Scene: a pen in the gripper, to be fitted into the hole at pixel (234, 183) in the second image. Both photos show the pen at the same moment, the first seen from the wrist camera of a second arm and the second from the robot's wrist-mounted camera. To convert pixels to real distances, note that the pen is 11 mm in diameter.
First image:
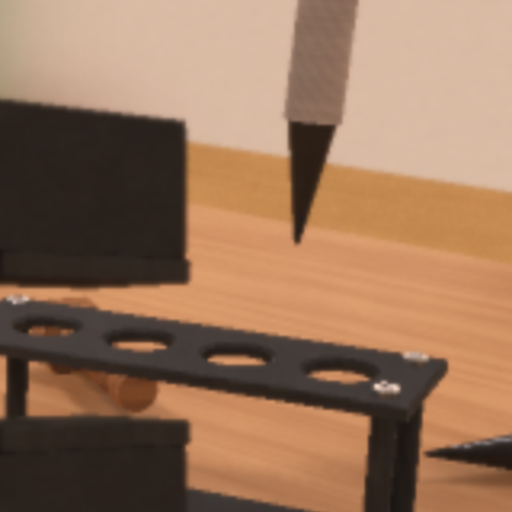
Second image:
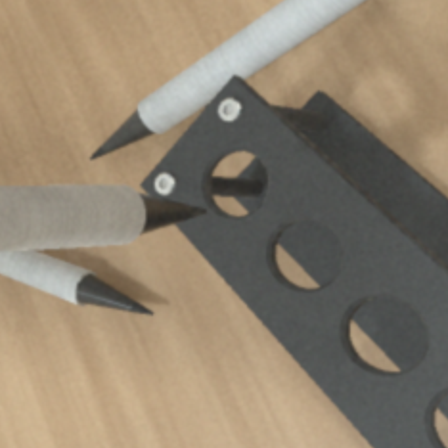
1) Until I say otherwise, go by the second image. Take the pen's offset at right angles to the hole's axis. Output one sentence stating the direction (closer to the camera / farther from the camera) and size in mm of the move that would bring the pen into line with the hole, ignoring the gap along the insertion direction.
Move it 7.9 mm farther from the camera.
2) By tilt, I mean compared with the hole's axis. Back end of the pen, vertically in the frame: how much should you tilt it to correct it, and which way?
2°, up
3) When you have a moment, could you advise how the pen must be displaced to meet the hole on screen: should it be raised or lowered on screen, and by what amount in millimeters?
Raised, 6.0 mm
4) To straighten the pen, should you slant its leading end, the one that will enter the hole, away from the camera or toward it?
away
